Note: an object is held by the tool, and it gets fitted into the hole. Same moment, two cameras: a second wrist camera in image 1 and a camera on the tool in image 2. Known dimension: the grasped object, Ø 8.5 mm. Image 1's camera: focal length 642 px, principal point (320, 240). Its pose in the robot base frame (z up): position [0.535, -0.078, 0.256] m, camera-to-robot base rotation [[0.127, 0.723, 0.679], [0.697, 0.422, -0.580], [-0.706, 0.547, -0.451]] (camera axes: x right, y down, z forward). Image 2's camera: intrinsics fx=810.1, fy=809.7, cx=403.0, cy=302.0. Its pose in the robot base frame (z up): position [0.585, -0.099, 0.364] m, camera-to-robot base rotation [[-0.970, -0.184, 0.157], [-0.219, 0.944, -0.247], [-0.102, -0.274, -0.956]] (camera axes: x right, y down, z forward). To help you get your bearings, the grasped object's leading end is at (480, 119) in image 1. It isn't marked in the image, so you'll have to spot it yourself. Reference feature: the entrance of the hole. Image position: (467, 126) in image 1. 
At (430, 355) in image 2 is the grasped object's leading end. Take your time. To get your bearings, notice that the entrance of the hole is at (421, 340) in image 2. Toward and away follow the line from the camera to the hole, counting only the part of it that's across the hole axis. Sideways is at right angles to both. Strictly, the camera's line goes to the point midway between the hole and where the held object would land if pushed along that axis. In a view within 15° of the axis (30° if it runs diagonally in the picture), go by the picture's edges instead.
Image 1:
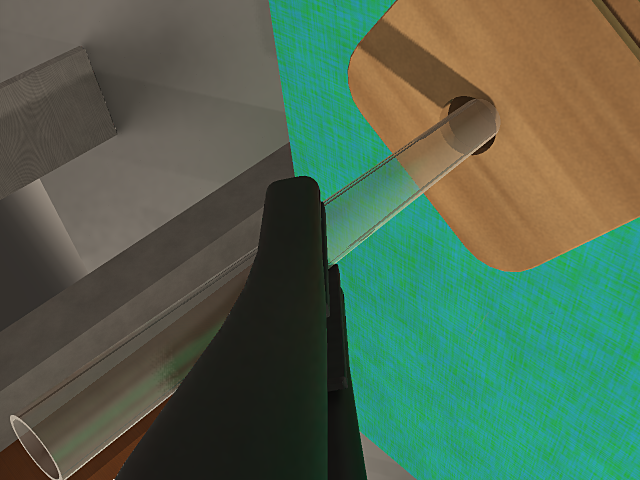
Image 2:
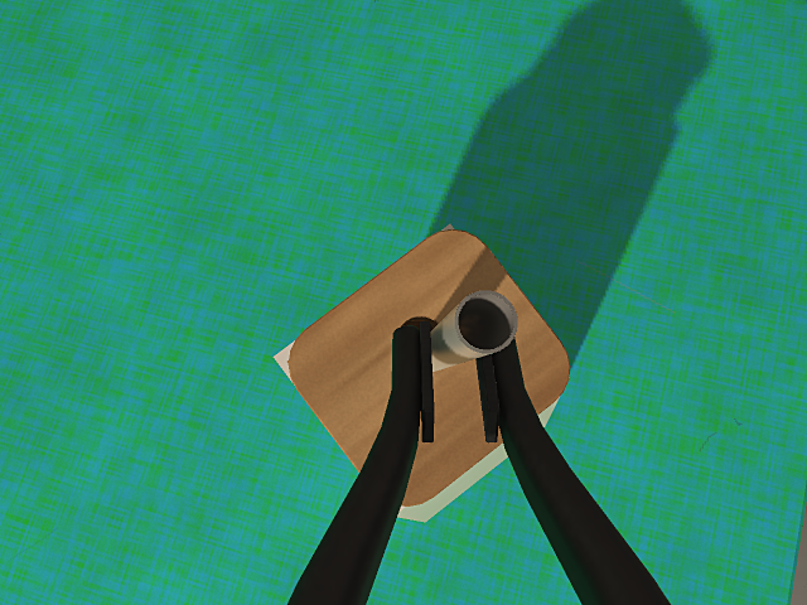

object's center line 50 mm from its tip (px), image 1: (324, 235)
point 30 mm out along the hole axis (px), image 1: (388, 187)
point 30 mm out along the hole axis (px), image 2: (429, 333)
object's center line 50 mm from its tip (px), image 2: (450, 343)
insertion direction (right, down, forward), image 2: [-0.04, 0.09, 0.99]
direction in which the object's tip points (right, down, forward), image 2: [-0.04, 0.11, 0.99]
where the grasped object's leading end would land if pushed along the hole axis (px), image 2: (430, 355)
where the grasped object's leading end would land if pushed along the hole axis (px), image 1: (483, 116)

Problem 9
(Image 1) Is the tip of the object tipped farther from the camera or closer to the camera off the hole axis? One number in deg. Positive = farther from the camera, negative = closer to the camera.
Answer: -1

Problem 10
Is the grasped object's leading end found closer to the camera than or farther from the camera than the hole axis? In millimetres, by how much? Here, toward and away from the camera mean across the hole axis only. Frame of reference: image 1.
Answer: closer, 4 mm

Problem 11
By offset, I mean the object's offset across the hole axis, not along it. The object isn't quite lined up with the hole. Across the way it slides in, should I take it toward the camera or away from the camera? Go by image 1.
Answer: away
